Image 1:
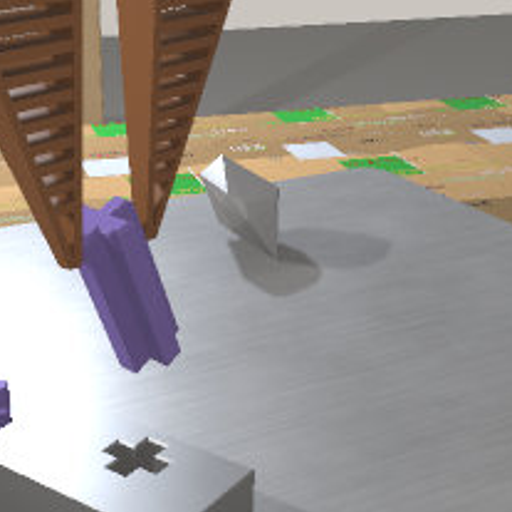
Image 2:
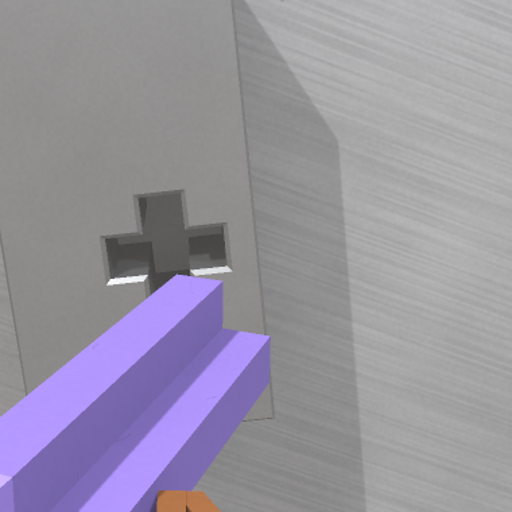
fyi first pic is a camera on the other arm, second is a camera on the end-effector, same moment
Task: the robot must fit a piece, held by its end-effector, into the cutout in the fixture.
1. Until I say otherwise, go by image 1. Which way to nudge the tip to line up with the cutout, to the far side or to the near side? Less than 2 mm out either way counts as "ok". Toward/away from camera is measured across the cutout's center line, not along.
Near side

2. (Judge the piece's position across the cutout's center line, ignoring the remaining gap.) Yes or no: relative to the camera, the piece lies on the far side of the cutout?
Yes

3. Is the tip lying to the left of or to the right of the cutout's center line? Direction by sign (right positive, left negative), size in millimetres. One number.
+5.2

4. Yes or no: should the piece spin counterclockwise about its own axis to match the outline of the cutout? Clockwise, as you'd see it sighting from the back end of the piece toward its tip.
Yes

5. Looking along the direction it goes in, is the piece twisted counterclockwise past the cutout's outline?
No.

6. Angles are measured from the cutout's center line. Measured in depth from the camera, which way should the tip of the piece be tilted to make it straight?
Toward the camera

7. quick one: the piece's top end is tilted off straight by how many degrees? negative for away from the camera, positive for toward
+18°

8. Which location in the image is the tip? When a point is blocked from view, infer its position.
(151, 350)

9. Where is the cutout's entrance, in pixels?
(137, 456)

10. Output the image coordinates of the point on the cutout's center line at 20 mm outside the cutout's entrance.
(135, 403)

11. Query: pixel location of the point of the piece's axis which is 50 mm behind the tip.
(102, 228)

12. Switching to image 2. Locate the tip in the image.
(202, 343)

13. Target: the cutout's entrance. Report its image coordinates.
(166, 253)

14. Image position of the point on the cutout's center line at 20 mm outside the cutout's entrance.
(164, 291)

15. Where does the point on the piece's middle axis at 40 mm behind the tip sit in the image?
(57, 495)

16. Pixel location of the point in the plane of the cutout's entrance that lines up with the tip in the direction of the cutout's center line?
(197, 262)

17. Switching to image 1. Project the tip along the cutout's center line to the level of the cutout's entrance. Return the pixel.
(152, 451)

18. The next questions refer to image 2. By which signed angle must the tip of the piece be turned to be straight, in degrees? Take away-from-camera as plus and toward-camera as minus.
+2°
